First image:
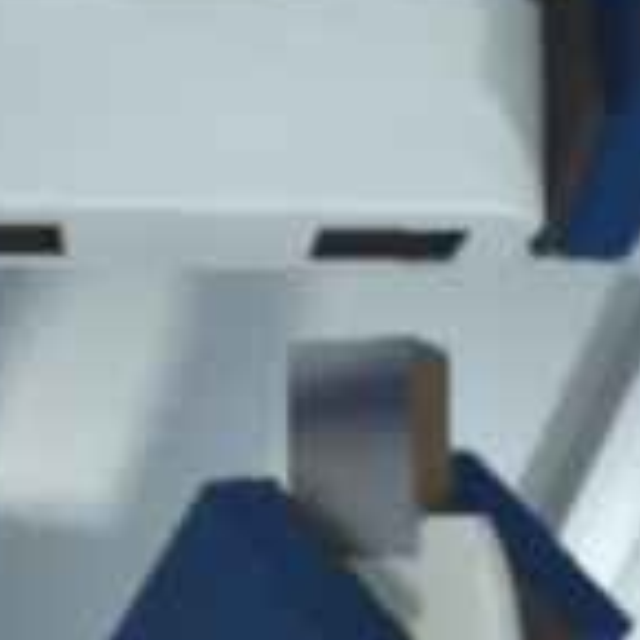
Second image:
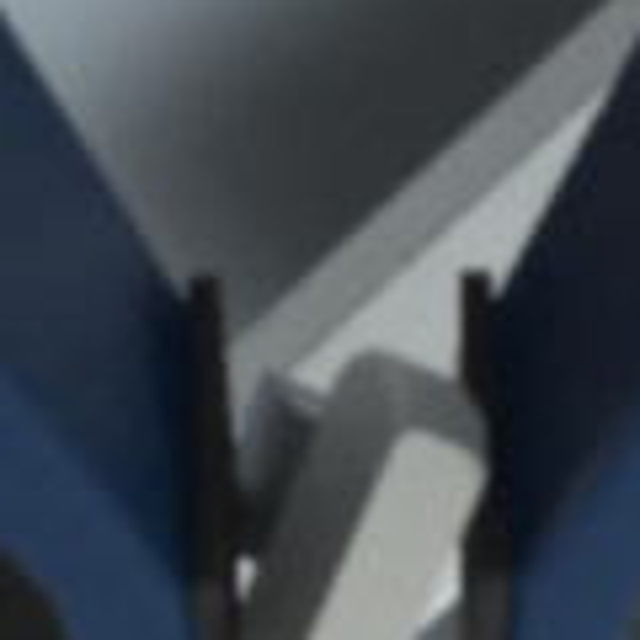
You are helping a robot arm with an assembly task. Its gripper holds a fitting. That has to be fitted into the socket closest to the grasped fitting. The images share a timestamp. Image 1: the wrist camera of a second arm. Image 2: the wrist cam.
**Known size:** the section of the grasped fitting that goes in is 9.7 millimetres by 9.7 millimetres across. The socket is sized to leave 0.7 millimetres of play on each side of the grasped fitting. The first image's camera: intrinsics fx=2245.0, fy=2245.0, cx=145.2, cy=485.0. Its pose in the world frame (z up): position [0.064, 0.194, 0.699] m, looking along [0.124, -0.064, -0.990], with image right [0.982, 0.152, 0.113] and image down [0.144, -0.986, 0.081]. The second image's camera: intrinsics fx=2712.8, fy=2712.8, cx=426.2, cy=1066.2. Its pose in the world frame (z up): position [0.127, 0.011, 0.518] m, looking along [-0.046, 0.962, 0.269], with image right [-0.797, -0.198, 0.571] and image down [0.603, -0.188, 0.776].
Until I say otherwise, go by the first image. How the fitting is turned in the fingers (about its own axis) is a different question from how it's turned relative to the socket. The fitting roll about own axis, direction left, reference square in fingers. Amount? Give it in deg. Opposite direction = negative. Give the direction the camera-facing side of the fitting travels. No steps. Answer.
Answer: -25.6
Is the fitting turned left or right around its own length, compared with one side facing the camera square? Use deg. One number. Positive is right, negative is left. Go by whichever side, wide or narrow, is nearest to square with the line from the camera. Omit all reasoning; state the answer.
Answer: -19.1
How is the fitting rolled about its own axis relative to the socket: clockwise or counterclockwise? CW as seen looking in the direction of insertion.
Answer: counterclockwise
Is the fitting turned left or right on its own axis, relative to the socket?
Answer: left
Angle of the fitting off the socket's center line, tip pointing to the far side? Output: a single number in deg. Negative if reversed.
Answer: -2.9
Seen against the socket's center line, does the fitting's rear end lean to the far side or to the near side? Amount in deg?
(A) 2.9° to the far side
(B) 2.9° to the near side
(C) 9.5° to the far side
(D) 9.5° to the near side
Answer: A
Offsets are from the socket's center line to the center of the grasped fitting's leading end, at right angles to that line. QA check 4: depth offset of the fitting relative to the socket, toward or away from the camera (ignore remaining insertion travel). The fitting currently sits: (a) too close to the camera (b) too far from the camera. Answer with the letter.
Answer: b
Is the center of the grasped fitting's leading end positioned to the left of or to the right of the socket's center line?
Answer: left
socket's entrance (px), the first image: (387, 245)
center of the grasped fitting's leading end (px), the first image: (368, 345)
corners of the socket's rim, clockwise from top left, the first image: (318, 227), (473, 229), (451, 262), (306, 260)
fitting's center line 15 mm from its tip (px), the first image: (372, 541)
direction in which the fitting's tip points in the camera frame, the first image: [-0.01, -1.00, 0.07]
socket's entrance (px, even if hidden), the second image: (329, 509)
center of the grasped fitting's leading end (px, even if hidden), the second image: (301, 462)
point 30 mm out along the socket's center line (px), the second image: (416, 618)
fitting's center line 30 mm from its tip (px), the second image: (364, 559)
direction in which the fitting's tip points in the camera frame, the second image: [-0.16, -0.39, 0.91]
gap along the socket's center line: 7 mm
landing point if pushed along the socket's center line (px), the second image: (286, 443)
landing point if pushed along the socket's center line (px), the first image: (368, 261)
